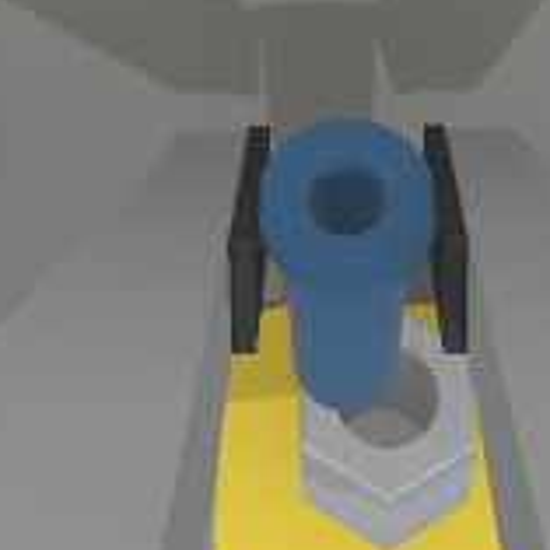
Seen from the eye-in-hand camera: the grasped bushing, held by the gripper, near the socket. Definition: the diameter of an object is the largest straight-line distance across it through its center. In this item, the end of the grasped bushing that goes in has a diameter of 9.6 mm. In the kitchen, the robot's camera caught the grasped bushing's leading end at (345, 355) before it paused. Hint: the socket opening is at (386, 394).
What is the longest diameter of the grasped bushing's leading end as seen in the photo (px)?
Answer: 108 px
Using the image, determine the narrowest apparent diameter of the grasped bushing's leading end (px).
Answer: 105 px
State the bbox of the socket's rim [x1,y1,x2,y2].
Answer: [334, 343, 438, 447]
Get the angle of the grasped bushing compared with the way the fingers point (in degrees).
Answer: 54.6 deg
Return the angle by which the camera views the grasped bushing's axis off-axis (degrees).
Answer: 20.0 deg
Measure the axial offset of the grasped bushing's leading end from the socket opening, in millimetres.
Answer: 7.9 mm
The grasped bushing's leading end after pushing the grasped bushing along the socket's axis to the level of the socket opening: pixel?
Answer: (345, 395)
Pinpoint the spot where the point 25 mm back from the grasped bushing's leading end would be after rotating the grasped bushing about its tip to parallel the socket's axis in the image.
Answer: (344, 196)
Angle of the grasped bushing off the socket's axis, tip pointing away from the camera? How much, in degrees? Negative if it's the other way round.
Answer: 6.4
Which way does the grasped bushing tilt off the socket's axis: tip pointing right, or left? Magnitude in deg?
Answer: left, 0.6 deg
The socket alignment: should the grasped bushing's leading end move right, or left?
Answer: right
